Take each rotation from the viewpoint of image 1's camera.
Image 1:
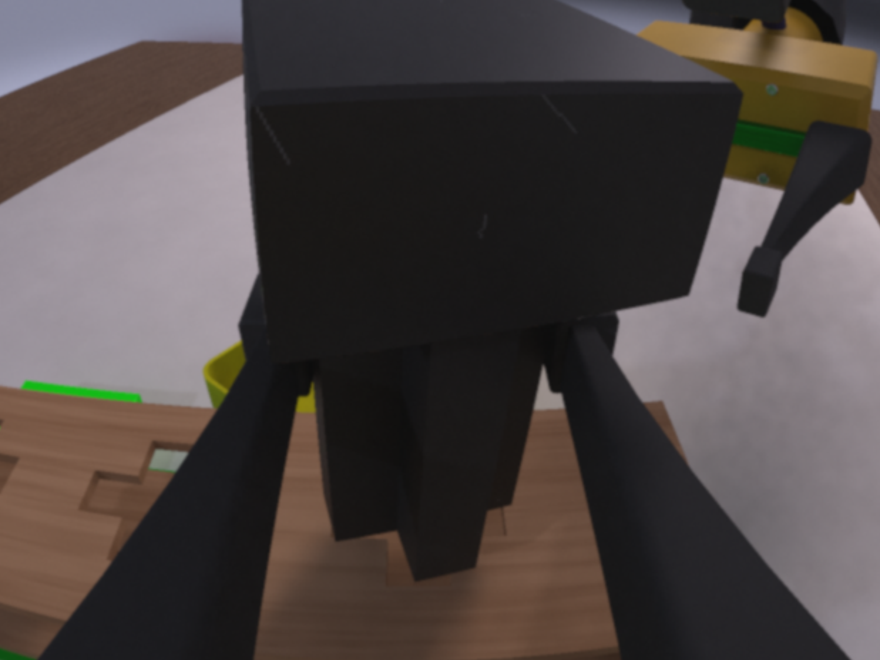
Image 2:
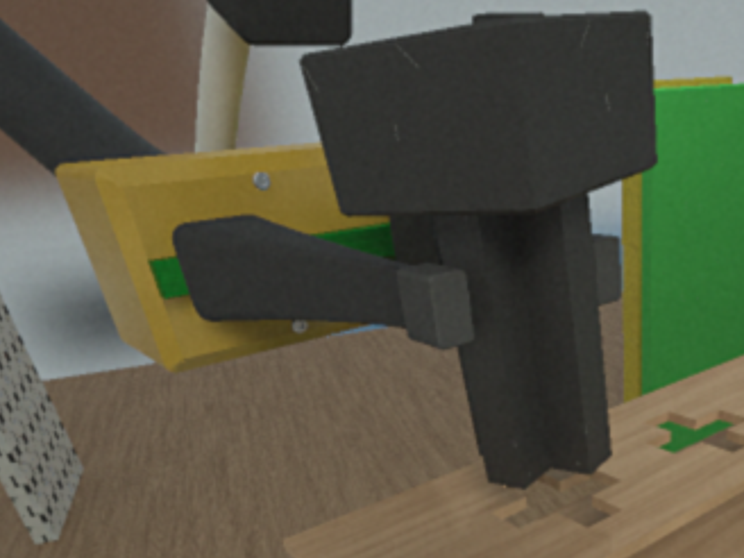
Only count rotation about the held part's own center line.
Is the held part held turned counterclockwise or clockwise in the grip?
counterclockwise
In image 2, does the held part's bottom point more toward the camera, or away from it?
away
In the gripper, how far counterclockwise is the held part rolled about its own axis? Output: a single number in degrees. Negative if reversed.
16
